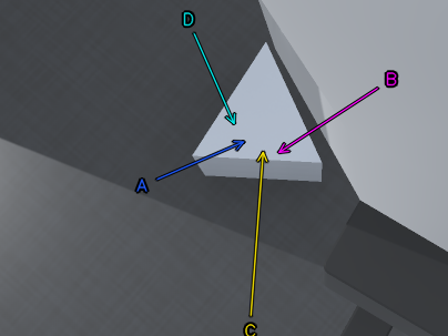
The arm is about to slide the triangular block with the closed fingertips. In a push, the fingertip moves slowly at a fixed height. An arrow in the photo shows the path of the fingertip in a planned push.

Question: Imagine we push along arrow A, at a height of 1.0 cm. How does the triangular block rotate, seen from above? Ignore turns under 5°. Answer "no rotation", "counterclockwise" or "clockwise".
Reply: counterclockwise
